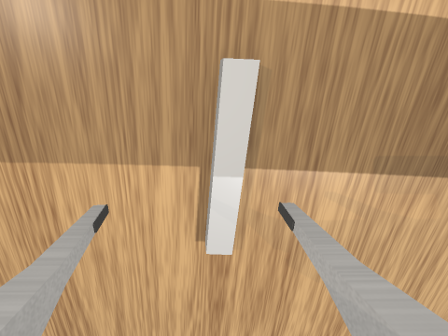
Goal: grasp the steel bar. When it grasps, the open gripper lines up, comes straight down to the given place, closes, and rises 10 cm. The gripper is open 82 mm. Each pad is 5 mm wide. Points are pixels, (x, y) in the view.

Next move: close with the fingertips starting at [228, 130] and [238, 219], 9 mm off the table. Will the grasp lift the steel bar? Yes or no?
No
